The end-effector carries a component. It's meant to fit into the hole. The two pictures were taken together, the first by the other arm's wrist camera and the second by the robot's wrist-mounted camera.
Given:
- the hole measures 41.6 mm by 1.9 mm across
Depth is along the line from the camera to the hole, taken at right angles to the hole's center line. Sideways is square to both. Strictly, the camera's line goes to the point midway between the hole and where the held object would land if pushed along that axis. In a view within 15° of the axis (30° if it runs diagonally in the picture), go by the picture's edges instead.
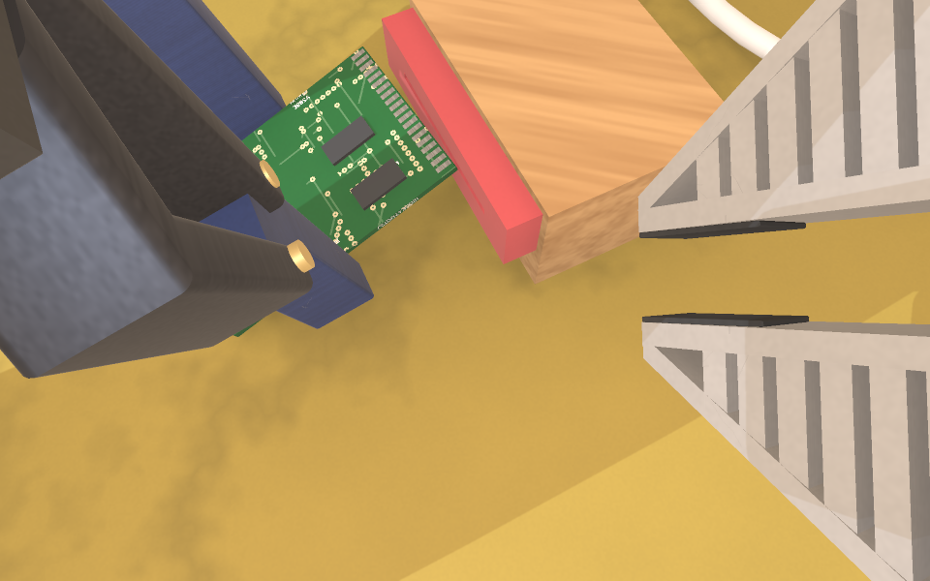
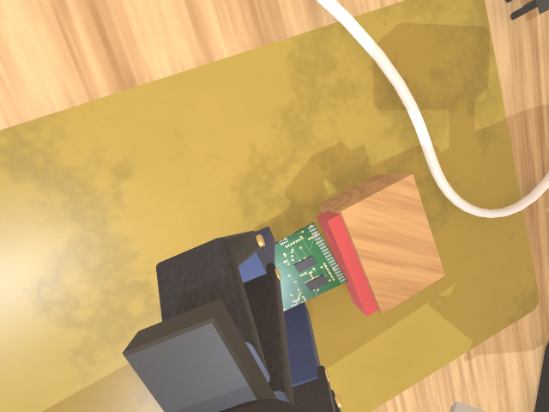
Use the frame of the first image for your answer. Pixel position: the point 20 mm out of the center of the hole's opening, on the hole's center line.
(358, 173)
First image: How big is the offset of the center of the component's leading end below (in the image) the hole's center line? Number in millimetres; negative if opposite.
-9.7
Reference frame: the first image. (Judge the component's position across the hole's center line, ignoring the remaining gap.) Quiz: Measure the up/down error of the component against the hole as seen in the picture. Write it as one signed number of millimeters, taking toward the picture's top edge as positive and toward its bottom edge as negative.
+9.7 mm
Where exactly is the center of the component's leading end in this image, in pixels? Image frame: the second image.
(331, 252)
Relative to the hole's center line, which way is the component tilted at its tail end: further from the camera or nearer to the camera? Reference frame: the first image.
further
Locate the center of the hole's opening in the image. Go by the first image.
(442, 139)
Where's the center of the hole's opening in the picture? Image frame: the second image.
(342, 267)
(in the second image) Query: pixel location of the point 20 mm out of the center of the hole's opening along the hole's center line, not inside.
(312, 284)
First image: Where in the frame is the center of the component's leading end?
(408, 104)
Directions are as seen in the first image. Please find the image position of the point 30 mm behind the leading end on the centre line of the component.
(304, 185)
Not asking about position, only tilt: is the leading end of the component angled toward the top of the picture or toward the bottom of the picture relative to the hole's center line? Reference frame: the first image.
up
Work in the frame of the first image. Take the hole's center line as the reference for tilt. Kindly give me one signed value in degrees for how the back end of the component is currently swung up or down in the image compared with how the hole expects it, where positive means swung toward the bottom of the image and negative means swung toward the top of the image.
+16°
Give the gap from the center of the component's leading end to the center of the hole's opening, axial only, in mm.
2.8 mm
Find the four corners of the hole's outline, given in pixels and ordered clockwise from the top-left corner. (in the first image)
(403, 72), (484, 209), (484, 214), (404, 78)
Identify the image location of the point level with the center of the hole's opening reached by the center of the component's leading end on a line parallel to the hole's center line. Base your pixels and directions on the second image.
(335, 250)
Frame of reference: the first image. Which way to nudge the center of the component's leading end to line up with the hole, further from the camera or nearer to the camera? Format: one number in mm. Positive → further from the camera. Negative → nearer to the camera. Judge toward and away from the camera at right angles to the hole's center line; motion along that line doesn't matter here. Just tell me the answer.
-7.1
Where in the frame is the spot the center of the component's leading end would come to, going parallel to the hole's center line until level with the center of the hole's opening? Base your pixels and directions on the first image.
(419, 100)
